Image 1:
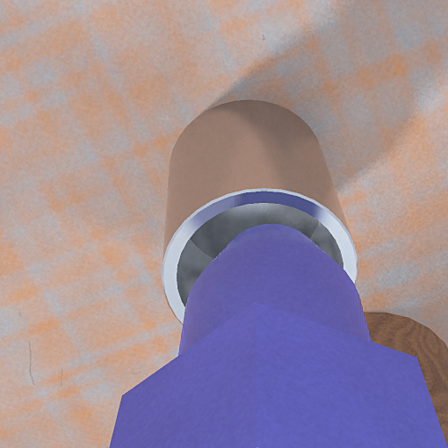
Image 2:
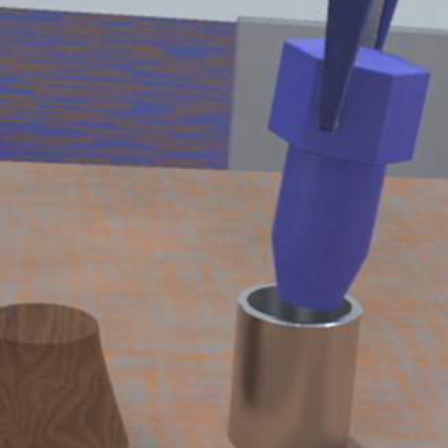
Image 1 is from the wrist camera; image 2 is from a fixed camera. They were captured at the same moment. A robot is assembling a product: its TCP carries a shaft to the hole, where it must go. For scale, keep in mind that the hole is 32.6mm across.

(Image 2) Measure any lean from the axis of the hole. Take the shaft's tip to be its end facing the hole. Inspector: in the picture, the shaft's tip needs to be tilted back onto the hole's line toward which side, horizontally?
Right

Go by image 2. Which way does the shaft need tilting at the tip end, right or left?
Right

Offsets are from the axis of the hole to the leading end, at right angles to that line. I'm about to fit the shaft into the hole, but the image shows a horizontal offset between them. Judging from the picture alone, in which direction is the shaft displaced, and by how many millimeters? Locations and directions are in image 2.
Right, 2.5 mm.

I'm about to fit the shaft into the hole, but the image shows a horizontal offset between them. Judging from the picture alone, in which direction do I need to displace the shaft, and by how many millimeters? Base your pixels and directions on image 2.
Left, 2.5 mm.

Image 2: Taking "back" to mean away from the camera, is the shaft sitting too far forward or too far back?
too far forward

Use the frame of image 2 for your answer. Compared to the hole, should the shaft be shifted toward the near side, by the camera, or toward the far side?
Toward the far side, 2.3 mm.

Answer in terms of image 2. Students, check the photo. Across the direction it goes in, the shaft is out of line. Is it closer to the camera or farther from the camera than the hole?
Closer

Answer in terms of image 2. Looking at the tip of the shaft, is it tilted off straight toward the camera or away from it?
Toward

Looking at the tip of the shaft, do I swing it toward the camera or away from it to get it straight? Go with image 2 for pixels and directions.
Away
